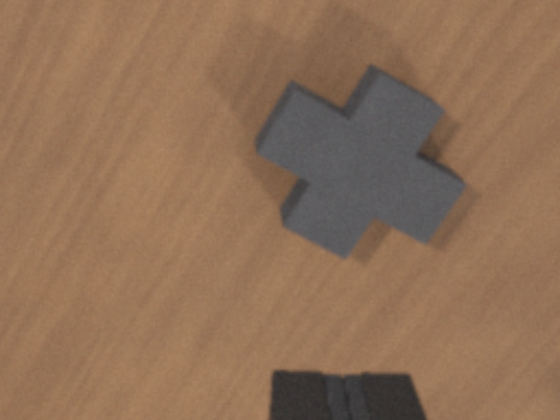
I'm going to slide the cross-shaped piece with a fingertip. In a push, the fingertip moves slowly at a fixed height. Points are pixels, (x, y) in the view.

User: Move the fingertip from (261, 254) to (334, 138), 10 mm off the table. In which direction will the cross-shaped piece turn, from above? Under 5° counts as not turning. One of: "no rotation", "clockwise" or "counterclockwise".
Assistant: clockwise
